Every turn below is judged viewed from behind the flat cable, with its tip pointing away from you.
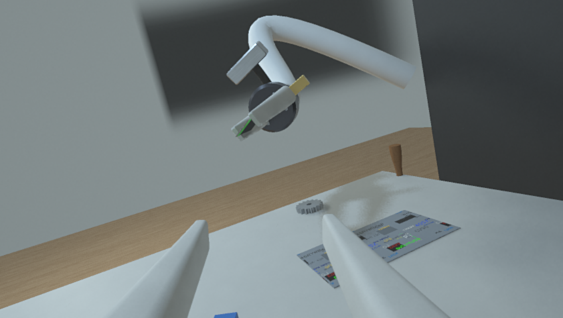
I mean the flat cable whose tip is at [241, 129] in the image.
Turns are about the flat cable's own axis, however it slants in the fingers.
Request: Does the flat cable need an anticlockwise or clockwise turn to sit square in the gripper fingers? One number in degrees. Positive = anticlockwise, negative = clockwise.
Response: 12

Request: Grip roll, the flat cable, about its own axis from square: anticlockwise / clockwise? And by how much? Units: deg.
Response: 12° clockwise
